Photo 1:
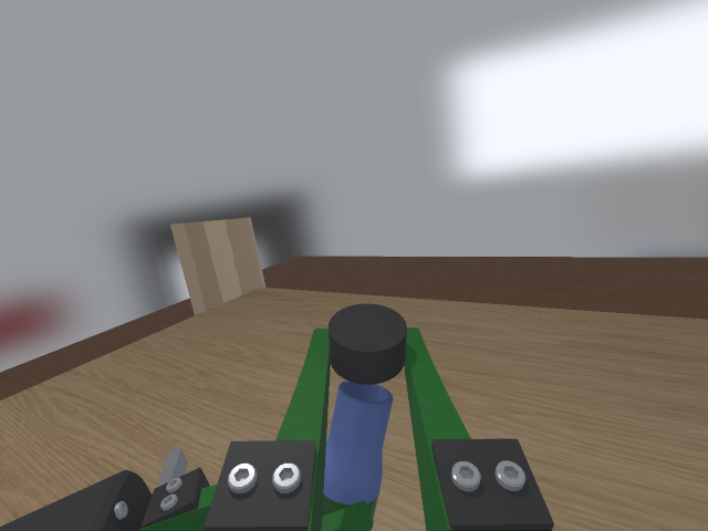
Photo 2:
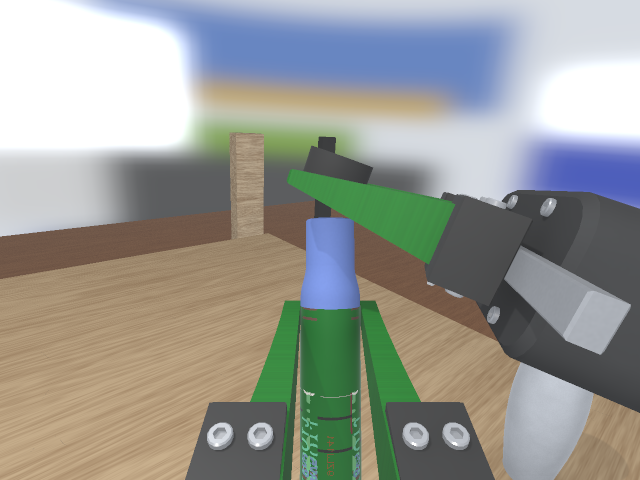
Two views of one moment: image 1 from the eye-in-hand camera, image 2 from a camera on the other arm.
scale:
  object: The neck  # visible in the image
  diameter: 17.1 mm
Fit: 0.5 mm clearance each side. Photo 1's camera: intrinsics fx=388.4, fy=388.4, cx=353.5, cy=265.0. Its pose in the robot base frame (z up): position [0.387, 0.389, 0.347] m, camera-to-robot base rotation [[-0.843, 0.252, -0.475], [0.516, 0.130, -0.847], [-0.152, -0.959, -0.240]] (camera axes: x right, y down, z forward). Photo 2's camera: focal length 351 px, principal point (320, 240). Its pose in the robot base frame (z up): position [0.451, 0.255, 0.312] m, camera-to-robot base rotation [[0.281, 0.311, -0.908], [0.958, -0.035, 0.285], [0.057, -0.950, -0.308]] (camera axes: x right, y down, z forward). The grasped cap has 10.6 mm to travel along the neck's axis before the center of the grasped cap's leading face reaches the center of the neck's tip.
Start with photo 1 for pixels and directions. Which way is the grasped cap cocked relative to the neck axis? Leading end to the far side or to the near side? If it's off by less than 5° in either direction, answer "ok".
Far side
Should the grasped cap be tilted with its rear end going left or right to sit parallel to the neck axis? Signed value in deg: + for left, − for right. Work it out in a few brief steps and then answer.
Leading end at (367, 357)
10 mm back along its center line: (367, 331)
If it were straight, that would be at (373, 325)
The difference has a component of 5.0 px left
At about 3.39 px/mm, that's 5.0 / 3.39 = 1.5 mm
Its rear end leans asin(1.5 / 10) = 9° that way, so its leading end points right
Final answer: -9
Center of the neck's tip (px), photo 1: (366, 390)
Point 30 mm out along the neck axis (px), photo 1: (386, 296)
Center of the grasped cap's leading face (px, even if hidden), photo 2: (330, 189)
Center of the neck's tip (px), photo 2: (330, 220)
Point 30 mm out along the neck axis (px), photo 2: (329, 137)
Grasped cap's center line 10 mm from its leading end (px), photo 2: (340, 162)
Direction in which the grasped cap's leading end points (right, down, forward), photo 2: [-0.33, 0.92, 0.23]
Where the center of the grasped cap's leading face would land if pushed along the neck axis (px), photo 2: (330, 219)
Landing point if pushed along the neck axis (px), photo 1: (360, 390)
